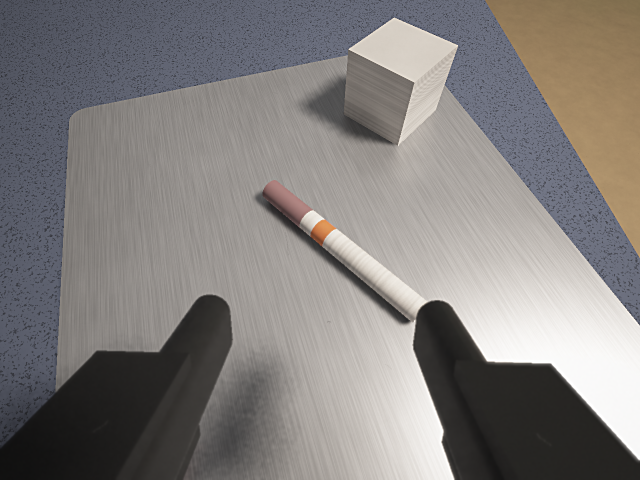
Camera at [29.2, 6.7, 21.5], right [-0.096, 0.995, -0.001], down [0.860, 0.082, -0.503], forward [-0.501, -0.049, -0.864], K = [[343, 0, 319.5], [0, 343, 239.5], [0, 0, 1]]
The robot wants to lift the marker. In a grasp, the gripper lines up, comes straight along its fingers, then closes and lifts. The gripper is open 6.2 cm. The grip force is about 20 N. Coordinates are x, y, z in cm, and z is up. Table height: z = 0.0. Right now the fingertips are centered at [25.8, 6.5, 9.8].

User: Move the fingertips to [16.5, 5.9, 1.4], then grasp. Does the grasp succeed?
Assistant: No.

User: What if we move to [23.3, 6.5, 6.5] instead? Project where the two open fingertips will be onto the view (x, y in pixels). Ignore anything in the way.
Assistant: [260, 290] and [394, 293]

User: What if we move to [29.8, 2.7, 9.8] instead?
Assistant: [74, 442] and [285, 449]
